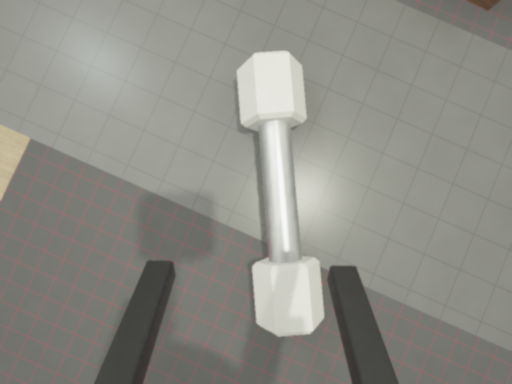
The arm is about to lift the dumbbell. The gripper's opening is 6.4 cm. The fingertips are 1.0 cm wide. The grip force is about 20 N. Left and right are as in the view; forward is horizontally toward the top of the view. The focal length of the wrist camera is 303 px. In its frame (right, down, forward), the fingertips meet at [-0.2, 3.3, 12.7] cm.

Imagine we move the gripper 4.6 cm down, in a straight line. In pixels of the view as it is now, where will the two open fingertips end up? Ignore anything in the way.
[196, 251] and [308, 255]

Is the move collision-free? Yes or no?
Yes

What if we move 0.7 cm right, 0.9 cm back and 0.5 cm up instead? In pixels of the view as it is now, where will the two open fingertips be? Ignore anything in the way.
[188, 293] and [347, 297]

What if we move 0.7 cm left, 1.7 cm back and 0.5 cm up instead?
[154, 312] and [313, 316]

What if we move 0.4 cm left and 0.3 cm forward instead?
[166, 260] and [319, 264]

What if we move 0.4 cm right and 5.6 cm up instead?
[132, 317] and [405, 324]
